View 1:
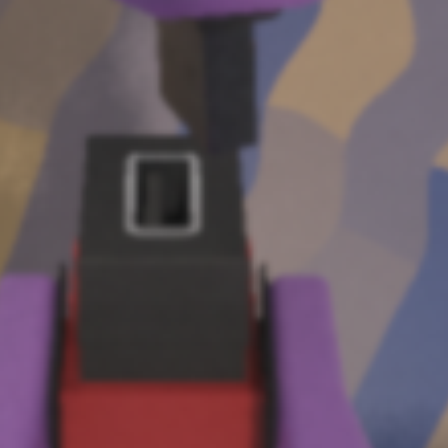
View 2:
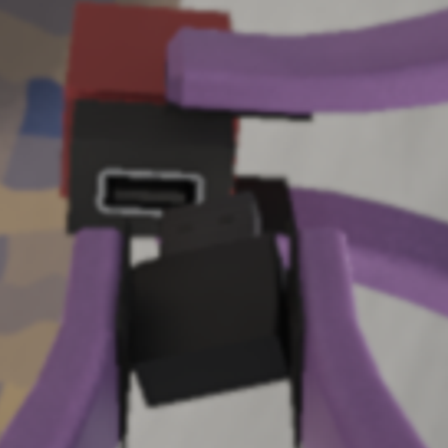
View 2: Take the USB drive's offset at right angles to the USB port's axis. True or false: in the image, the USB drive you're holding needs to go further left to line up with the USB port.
True
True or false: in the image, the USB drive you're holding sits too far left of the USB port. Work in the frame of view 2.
False
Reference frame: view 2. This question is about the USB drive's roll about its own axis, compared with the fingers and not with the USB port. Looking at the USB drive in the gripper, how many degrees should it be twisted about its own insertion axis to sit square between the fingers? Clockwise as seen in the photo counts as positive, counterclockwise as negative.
15°
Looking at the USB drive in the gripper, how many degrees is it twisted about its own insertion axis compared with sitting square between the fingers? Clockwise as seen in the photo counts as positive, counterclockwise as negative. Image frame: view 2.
-15°
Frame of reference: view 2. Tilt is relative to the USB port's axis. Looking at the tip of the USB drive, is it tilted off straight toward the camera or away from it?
Toward
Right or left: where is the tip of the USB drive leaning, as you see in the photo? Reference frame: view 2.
right
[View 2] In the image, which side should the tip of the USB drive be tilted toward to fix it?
Left
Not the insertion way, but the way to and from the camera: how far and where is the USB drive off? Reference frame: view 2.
2.9 mm too close to the camera
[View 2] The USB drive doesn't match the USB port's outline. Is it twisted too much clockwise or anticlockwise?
anticlockwise
